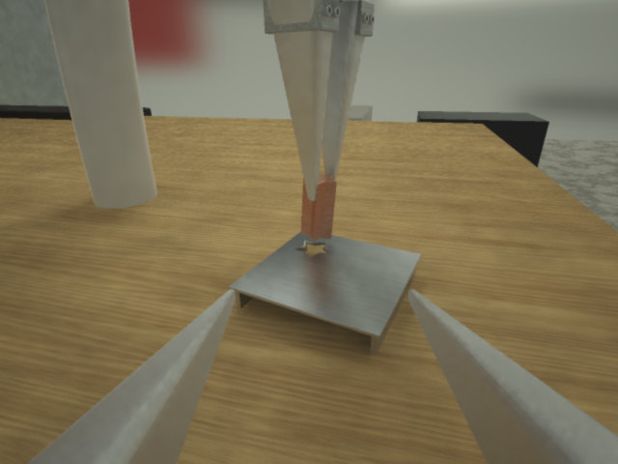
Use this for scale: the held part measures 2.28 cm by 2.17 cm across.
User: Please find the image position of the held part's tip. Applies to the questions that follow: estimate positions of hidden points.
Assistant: [316, 234]
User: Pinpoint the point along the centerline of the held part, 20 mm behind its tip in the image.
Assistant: [318, 209]
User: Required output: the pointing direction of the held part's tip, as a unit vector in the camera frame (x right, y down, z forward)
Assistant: [-0.05, 0.87, 0.49]
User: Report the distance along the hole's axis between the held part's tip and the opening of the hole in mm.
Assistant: 8.7 mm
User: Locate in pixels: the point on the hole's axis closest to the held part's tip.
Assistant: [313, 237]
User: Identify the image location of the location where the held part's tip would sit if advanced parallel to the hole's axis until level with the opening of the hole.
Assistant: [316, 244]
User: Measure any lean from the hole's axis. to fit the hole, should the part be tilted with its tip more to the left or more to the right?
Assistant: right
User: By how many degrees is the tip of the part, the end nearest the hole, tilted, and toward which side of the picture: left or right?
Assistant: 4° to the left
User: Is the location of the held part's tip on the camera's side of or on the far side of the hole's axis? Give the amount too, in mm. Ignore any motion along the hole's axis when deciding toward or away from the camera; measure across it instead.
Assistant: 5.1 mm to the far side
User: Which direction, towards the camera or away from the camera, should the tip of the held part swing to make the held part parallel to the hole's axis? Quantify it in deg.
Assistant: 4° towards
